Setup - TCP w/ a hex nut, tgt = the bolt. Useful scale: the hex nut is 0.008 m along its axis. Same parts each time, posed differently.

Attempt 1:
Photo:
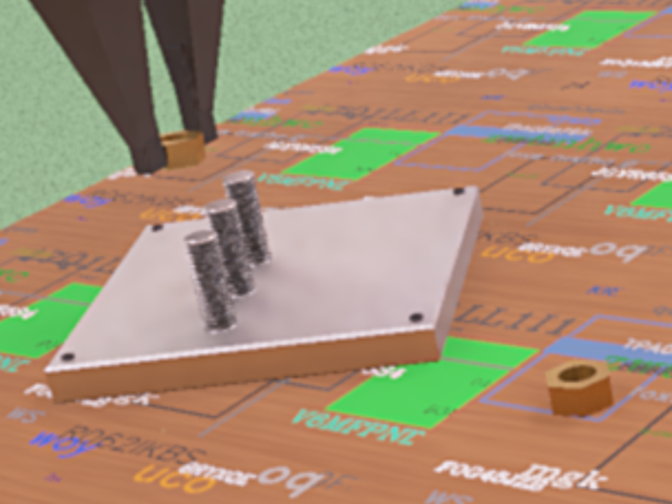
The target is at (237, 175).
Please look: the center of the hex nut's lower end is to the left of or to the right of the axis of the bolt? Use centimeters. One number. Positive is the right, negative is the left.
-1.7
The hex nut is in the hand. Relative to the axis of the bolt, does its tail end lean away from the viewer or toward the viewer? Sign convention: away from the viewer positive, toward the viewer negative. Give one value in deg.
+4
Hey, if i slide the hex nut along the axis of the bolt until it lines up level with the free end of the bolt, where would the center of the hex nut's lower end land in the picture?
(178, 166)
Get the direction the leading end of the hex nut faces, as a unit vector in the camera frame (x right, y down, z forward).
[0.09, 0.95, 0.31]

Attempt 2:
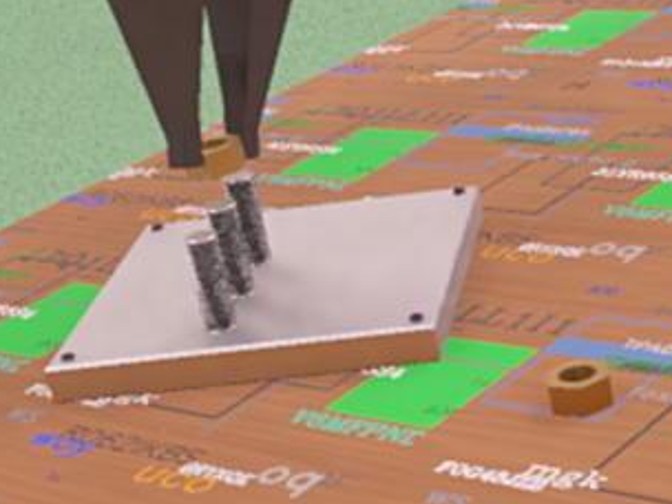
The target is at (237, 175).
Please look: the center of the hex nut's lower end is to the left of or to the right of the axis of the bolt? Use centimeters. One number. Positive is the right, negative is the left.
-0.5
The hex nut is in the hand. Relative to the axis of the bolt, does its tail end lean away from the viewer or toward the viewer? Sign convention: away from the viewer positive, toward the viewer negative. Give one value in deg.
-1
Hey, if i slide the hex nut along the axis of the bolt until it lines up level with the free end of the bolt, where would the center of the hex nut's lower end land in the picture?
(221, 185)
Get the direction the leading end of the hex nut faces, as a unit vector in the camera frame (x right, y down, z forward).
[0.18, 0.90, 0.40]

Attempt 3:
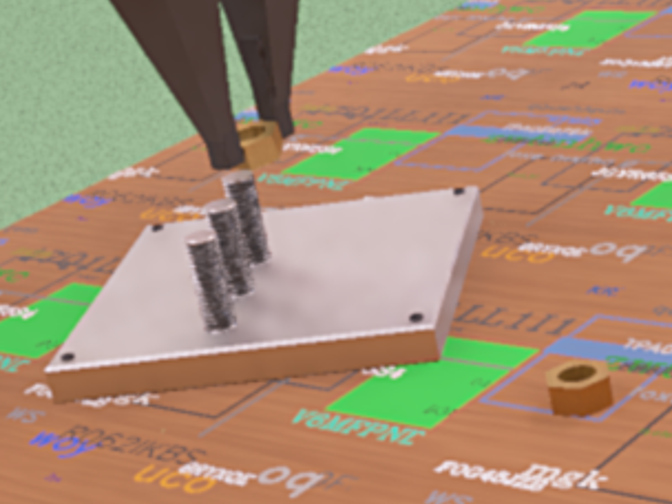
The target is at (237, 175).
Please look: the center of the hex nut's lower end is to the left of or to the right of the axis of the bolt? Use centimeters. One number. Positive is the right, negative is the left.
+0.7
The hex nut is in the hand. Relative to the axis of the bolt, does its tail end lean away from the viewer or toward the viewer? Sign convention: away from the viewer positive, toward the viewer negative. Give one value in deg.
-6
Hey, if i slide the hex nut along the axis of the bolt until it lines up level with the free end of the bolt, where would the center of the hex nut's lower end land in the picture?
(259, 167)
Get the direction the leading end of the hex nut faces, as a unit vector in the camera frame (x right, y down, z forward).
[0.22, 0.84, 0.49]

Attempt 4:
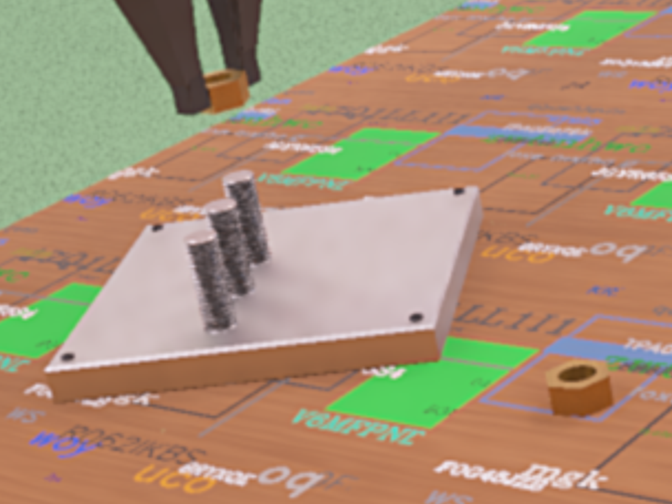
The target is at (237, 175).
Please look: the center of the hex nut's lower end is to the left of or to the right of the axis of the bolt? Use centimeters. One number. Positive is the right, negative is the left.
0.0
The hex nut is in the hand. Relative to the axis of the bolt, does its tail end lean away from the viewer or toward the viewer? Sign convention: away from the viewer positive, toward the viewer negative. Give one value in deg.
0
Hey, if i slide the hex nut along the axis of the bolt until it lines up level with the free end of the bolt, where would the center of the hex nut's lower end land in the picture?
(237, 175)
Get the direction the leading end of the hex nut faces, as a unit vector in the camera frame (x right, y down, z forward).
[0.15, 0.91, 0.38]

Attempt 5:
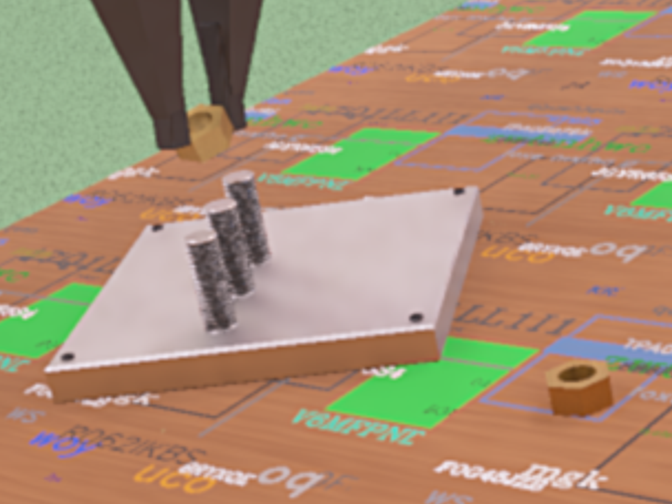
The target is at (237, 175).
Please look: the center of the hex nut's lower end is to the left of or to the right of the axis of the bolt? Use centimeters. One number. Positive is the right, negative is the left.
-0.7
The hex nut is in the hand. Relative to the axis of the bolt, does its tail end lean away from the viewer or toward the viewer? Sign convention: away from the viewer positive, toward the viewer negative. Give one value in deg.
-17
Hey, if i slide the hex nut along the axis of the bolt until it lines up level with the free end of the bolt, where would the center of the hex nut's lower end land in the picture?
(216, 186)
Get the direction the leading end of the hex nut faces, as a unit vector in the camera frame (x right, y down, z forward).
[0.29, 0.71, 0.64]

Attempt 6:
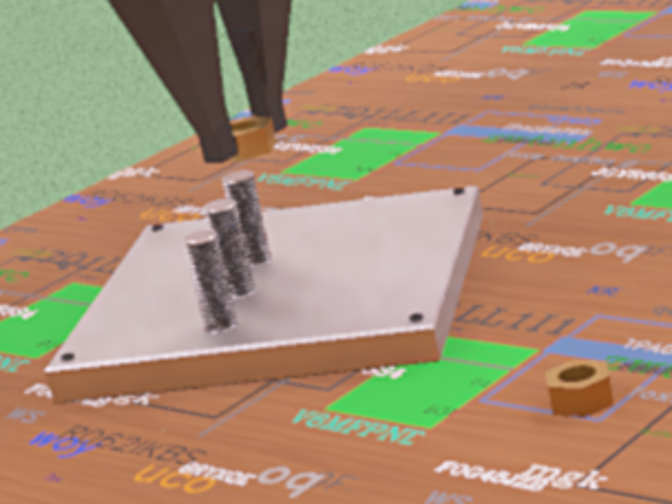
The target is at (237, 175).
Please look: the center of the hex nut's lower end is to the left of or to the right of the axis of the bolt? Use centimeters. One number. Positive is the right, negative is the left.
+0.5
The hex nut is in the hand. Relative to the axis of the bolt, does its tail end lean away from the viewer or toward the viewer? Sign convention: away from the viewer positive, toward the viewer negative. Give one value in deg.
0
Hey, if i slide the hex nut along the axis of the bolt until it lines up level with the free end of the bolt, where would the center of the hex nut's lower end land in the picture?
(253, 175)
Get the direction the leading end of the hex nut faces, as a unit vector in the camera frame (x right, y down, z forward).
[0.15, 0.91, 0.38]

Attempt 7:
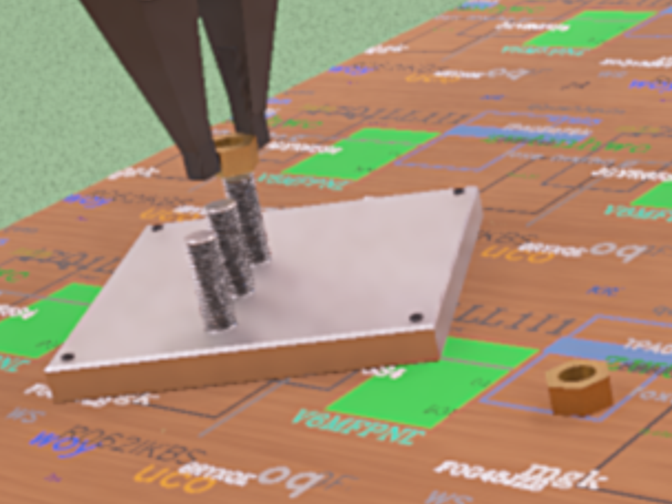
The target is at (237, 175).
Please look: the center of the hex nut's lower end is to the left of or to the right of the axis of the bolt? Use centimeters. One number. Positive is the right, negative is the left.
-0.2
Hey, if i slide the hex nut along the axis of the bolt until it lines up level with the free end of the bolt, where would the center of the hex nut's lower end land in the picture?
(232, 175)
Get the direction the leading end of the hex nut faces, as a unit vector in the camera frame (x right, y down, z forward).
[0.09, 0.92, 0.39]

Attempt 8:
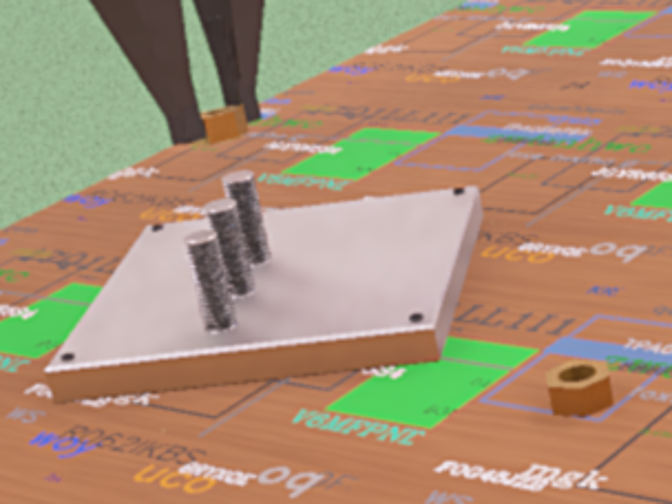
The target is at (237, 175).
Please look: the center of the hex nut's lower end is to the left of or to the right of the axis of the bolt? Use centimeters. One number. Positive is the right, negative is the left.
-0.3
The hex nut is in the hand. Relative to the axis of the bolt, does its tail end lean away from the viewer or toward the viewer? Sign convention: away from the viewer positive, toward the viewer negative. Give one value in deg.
+9
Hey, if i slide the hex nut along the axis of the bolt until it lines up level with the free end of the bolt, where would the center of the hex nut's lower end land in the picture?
(228, 177)
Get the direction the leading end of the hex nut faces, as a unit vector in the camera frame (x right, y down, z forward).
[0.19, 0.95, 0.24]
